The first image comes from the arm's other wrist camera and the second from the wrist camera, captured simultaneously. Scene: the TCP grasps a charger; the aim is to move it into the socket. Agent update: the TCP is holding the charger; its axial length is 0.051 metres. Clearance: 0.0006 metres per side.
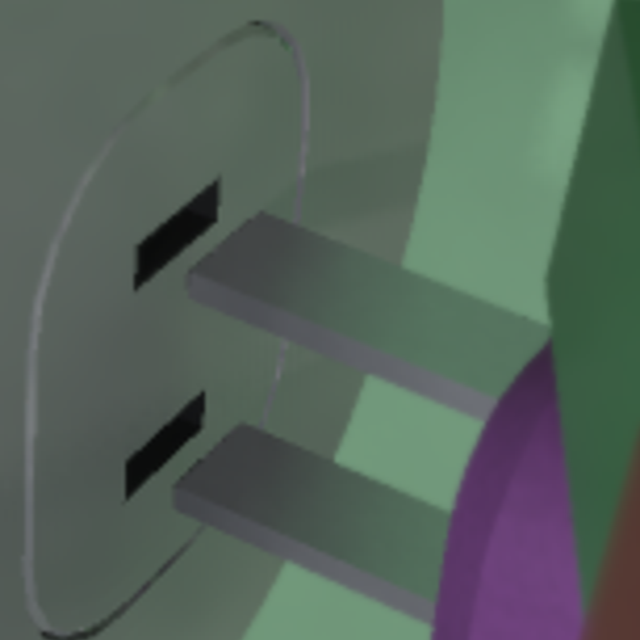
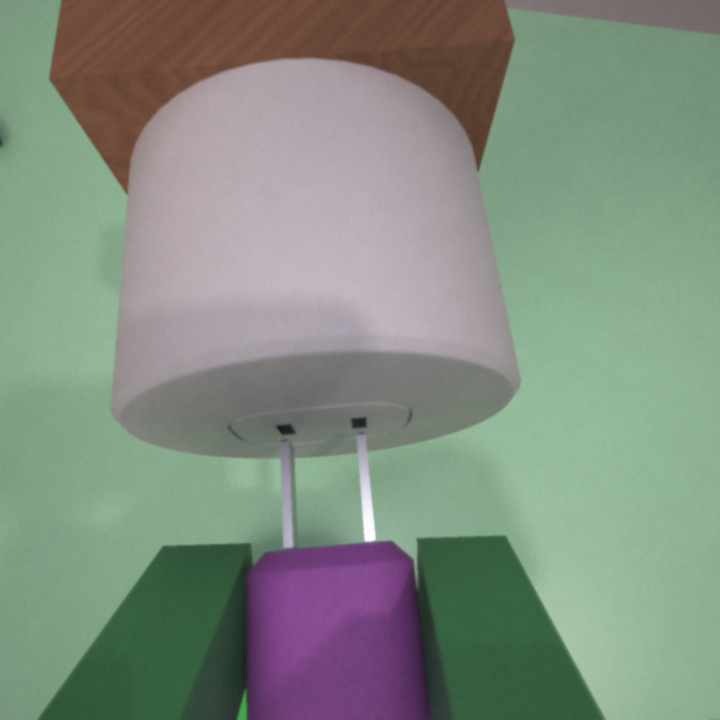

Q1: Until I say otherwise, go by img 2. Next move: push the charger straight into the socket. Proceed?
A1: Yes. It's lined up and straight, so slide it straight in.
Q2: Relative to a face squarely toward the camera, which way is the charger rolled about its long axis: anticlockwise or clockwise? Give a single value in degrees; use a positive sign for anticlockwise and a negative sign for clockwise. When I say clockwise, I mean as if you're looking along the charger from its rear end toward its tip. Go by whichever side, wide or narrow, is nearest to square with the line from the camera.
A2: 4
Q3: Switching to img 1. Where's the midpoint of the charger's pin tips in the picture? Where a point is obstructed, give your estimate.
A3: (210, 360)
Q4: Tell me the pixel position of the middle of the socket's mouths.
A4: (171, 342)
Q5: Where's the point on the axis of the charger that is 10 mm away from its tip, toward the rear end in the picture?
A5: (389, 437)
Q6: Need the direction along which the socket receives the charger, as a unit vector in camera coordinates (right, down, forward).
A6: [-0.86, -0.38, 0.34]
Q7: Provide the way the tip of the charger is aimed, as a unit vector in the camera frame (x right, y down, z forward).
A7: [-0.86, -0.38, 0.34]
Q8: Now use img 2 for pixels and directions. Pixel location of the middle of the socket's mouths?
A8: (322, 426)
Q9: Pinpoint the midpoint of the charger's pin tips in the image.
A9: (324, 439)
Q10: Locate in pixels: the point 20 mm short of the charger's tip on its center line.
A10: (332, 564)
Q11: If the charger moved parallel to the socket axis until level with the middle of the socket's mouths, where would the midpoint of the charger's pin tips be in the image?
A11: (323, 426)
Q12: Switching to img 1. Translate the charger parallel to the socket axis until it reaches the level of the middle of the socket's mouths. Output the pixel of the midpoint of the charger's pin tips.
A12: (168, 342)
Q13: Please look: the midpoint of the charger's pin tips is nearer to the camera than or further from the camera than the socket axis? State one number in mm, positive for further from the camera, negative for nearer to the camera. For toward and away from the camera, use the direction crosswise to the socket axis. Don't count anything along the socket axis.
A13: -0.3
